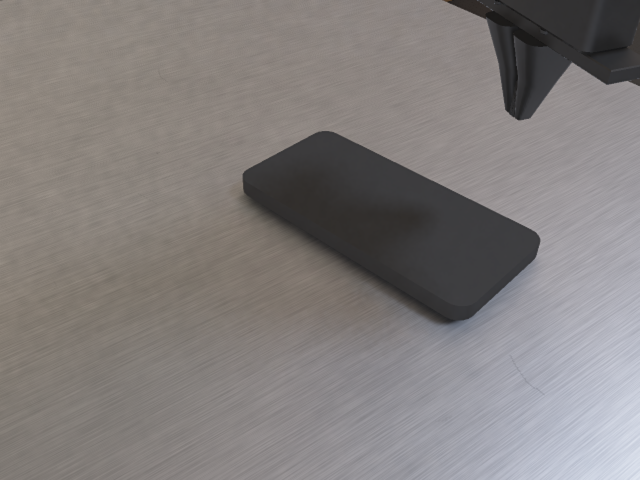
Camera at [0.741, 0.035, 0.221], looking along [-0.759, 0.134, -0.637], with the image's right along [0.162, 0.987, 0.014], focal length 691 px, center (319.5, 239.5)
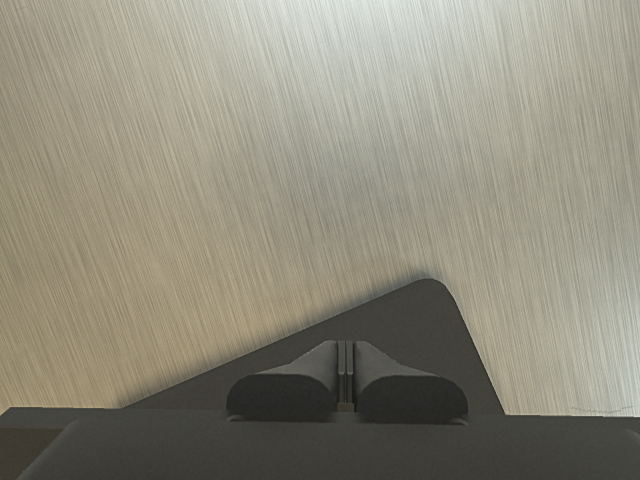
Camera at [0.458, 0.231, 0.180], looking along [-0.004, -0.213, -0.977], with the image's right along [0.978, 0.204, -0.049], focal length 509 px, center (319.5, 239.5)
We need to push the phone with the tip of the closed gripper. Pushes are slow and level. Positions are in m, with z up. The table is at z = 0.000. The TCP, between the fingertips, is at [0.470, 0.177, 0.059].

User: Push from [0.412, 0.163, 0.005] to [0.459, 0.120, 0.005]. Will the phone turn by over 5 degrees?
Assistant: No.

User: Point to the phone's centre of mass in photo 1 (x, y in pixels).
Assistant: [382, 211]
